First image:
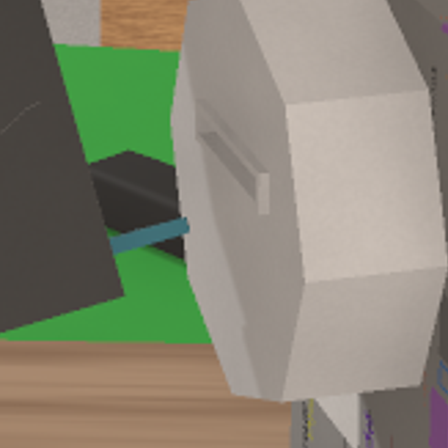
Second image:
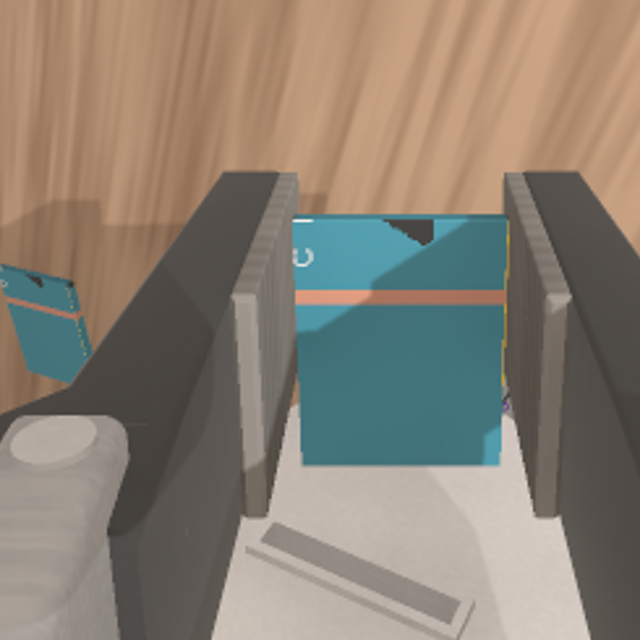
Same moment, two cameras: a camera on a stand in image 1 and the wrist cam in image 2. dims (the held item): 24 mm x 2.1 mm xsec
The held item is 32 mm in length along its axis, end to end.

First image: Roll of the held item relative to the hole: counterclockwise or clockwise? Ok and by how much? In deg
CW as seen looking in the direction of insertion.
26° counterclockwise

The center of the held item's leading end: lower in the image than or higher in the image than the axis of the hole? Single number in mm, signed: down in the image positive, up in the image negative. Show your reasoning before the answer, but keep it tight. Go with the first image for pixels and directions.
Leading end at (165, 230), hole at (226, 155)
Gap along the axis ≈ 8.2 mm
Pushed straight in, it lands at (224, 223)
Its miss has a component of 67.2 px down in the image
Scale that way ≈ 7.51 px/mm
Offset = 67.2 / 7.51 = 8.9 mm
=> 8.9

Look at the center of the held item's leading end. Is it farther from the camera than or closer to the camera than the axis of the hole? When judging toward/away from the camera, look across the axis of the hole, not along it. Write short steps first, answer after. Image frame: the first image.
The first image: leading end at (165, 230), hole at (226, 155)
The second image: leading end at (400, 462), hole at (357, 570)
Let g be the gap along the axis, d the offset away from the first image's camera, and s the offset downward in the first image
s ≈ 8.9 mm
In the first image it looks 9.2 mm out along the axis: 0.96 g + 0.28 d = 9.2
In the second image it looks 5.7 mm across the axis (right is positive): 0.99 d + 0.11 s = 5.7
Solving: g = 8.2 mm, d = 4.8 mm
=> Farther
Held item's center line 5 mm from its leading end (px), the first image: (130, 240)
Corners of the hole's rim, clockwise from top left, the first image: (198, 111), (256, 179), (255, 202), (198, 133)
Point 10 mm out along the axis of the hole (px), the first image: (153, 163)
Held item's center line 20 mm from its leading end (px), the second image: (400, 314)
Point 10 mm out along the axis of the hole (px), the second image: (355, 509)
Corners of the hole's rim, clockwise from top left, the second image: (274, 521), (461, 601), (449, 625), (259, 541)
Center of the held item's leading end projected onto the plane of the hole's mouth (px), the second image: (400, 510)
